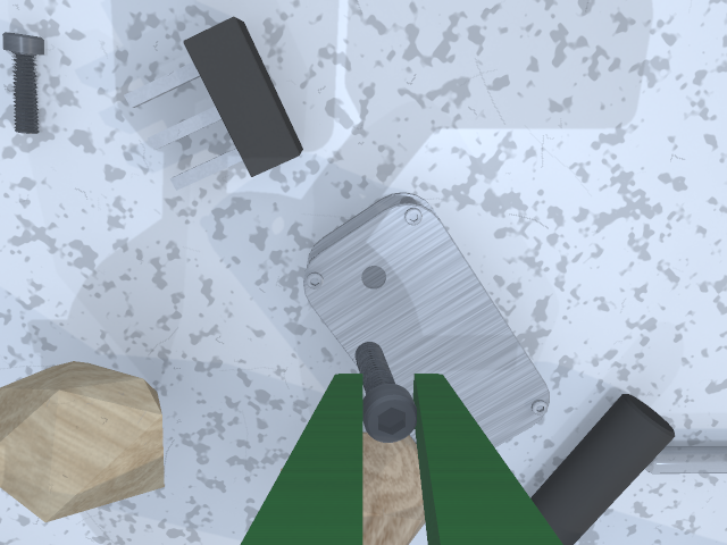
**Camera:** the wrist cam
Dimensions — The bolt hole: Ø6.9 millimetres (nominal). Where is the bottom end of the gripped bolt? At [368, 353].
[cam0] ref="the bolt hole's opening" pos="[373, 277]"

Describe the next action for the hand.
Swing the gripped bolt's back end 7 degrees left, pivoting on its tip. Shift the gripped bolt 3 mm right and 2 mm towards the camera. Then slide it straight in.

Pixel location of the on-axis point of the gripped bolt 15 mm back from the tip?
[381, 390]

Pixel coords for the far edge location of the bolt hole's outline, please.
[375, 289]

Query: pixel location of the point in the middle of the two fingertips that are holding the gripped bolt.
[388, 388]

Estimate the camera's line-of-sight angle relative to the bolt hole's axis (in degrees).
20

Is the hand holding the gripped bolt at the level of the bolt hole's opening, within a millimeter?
No

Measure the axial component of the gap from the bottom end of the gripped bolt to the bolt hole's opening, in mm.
43

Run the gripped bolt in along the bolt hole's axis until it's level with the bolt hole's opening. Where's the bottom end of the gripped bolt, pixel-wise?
[363, 283]
